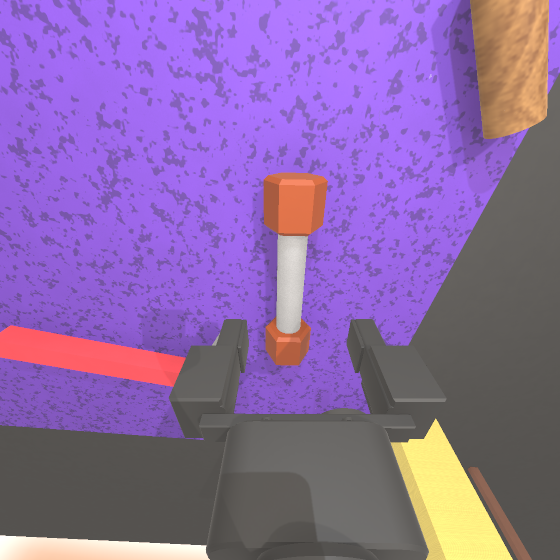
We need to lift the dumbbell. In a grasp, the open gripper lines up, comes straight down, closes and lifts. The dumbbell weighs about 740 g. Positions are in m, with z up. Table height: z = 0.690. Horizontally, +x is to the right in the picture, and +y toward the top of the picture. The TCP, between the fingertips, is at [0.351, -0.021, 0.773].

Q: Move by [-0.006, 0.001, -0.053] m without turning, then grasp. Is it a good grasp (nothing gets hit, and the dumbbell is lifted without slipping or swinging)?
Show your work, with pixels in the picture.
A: Open fingertips: [248, 287] and [326, 287]
Their height above the table: 0.030 m
Way in: clear.
The fingers overlap it by 0.002 m from their tips.
They meet a corner or a slope.
That's too steep for friction to hold.
Answer: No

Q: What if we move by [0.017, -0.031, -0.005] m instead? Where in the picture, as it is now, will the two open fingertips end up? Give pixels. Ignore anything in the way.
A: [274, 357] and [363, 357]

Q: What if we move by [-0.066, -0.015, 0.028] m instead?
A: [135, 382] and [246, 382]

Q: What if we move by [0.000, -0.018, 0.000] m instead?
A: [249, 350] and [344, 350]

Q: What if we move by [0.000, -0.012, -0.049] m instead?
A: [255, 302] and [332, 302]

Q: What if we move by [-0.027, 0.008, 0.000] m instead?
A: [206, 322] and [308, 322]

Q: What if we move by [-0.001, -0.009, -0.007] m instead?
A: [248, 334] and [342, 334]

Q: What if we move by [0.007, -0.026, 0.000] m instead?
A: [259, 358] and [352, 358]
